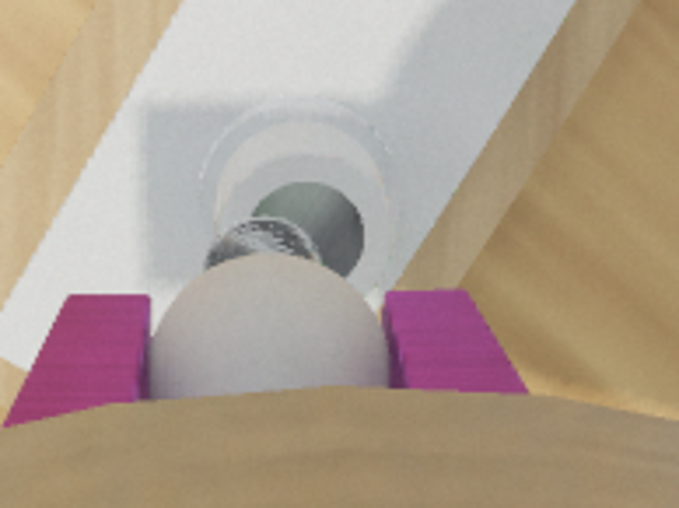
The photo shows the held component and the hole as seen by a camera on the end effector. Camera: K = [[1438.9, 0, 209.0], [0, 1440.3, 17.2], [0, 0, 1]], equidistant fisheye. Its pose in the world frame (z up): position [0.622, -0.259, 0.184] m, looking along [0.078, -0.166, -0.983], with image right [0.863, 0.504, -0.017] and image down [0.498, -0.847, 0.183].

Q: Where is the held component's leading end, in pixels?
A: (263, 269)
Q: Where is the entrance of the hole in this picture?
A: (305, 238)
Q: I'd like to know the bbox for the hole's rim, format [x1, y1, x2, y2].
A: [246, 181, 364, 293]
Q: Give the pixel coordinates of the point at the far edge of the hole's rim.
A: (310, 293)
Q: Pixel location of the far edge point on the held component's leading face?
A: (269, 322)
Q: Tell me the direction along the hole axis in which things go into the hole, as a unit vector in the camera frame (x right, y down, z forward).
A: [0.02, -0.18, 0.98]
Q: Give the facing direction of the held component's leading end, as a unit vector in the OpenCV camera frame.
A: [0.02, -0.18, 0.98]
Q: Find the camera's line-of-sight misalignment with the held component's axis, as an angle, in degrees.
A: 21°
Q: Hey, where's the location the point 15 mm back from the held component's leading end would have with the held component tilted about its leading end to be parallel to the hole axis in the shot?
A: (266, 328)
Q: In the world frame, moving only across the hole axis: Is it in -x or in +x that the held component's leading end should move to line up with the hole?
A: +x
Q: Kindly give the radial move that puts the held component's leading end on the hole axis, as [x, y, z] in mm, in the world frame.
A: [5.2, 0.9, 0.0]
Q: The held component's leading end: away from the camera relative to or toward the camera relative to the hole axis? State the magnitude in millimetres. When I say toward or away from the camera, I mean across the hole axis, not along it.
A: Toward, 2 mm
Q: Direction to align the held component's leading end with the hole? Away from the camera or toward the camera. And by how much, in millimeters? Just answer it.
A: Away, 2 mm
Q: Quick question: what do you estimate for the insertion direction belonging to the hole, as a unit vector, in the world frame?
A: [0.00, 0.00, -1.00]
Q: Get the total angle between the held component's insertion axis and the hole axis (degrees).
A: 0°
